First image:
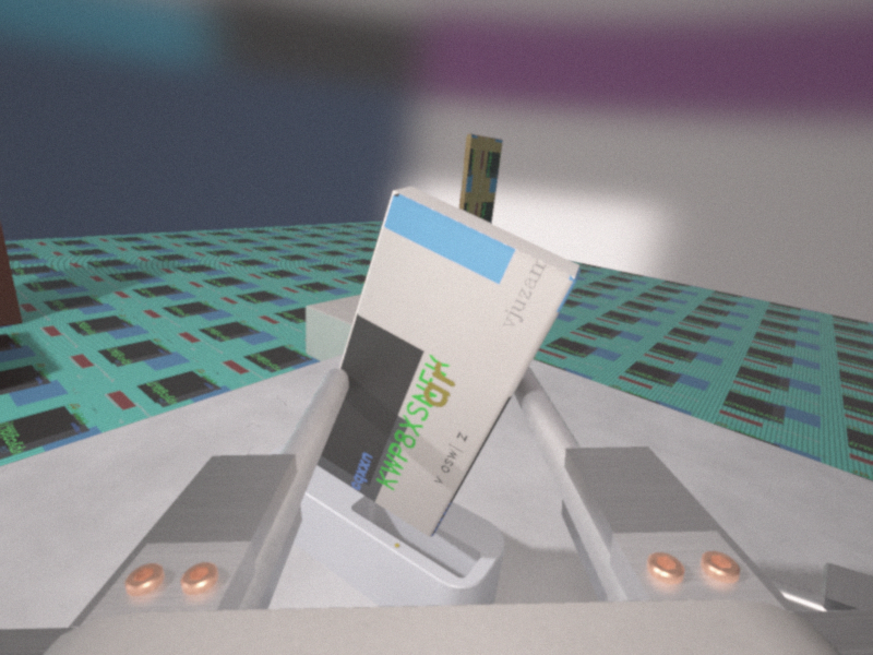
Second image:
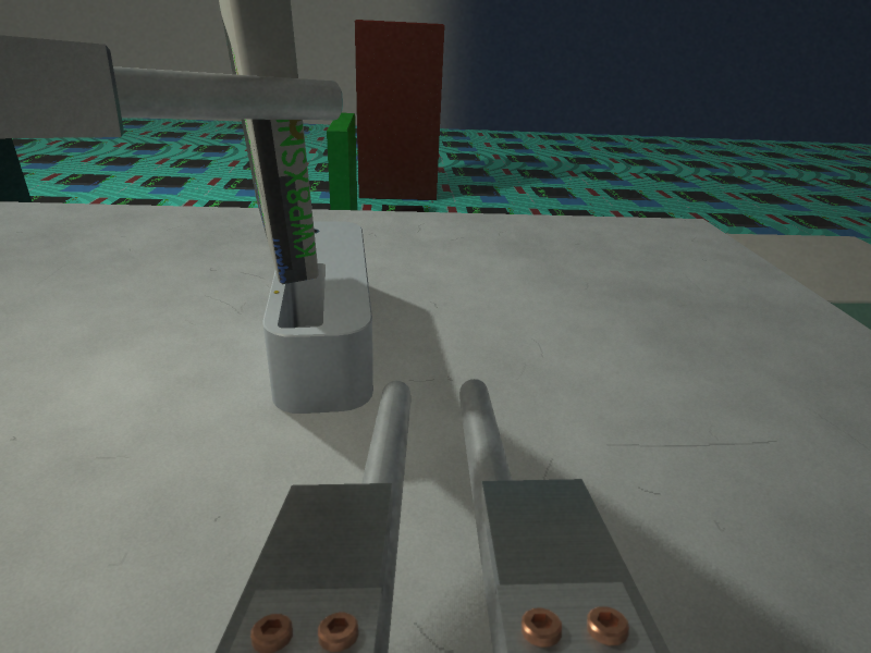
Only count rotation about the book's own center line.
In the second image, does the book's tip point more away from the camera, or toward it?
away

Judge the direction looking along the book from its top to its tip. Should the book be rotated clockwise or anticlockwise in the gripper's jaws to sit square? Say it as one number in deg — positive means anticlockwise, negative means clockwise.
24

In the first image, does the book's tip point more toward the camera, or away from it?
away

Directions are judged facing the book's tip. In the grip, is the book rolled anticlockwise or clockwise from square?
anticlockwise

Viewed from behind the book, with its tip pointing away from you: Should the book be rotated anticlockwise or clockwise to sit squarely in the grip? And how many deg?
24 deg anticlockwise
